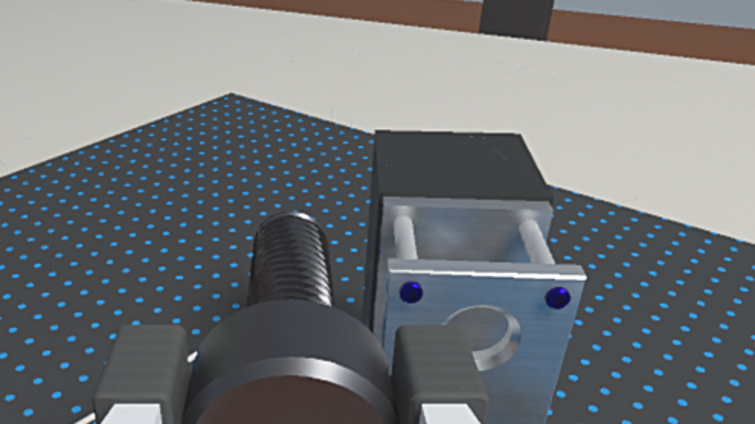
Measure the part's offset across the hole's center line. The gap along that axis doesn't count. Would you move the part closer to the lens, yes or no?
No
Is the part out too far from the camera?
No
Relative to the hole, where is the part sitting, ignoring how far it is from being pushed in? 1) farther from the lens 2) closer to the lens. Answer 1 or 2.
2
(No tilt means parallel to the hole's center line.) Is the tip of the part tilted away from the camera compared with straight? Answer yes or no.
yes
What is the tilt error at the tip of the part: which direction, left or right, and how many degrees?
Left, 4.5°
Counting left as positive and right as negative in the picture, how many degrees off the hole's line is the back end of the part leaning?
-4.5°
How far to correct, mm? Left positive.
-40.1 mm
